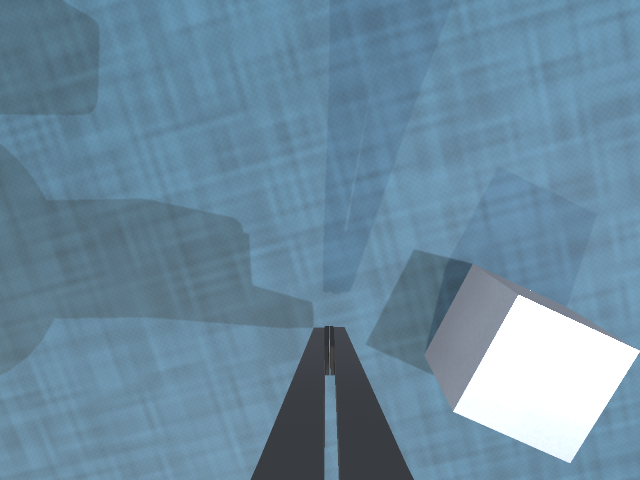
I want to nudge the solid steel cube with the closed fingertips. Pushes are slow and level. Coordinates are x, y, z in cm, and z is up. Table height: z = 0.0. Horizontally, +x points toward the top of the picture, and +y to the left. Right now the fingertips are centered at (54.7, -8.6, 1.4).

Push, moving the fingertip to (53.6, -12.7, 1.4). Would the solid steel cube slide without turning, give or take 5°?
No
